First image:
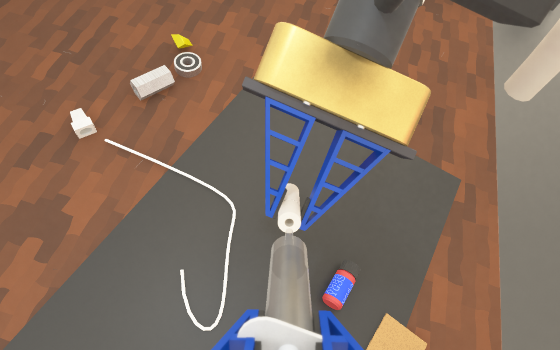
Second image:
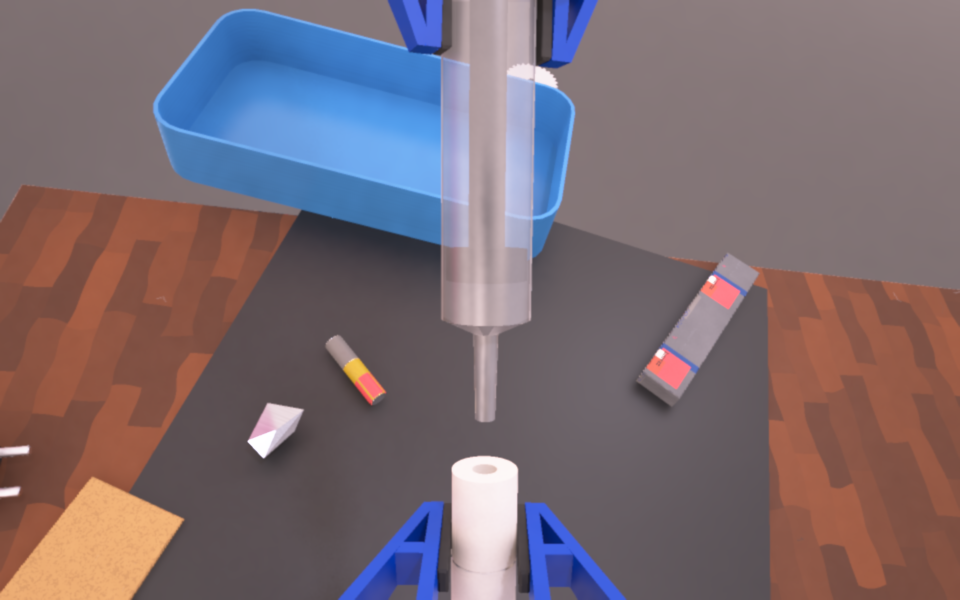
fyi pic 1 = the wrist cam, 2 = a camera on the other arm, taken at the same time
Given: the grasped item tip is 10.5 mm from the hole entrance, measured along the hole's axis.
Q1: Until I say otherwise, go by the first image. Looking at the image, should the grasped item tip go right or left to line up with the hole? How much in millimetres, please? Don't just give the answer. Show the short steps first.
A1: Tip at [289, 231], hole at [289, 222]
Gap along the axis ≈ 10.5 mm
Pushed straight in, it lands at [289, 222]
Its miss has a component of 0.0 px left
Scale that way ≈ 1.75 px/mm
Offset = 0.0 / 1.75 = 0.0 mm
Answer: 0.0 mm
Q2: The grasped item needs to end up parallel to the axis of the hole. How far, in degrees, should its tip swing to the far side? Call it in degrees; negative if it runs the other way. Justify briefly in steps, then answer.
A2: Tip at [289, 231]
50 mm back along its center line: [288, 288]
If it were straight, that would be at [288, 288]
The difference has a component of 0.0 px to the far side
At about 2.03 px/mm, that's 0.0 / 2.03 = 0.0 mm
Its back end leans asin(0.0 / 50) = 0° that way
Answer: 0
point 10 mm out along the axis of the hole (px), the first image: [289, 230]
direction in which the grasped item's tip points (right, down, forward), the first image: [0.03, -0.33, 0.95]
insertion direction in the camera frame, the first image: [0.03, -0.33, 0.95]
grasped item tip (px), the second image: [485, 418]
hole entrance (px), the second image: [484, 469]
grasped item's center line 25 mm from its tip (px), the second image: [486, 294]
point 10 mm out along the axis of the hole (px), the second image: [485, 421]
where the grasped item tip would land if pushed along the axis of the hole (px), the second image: [484, 469]
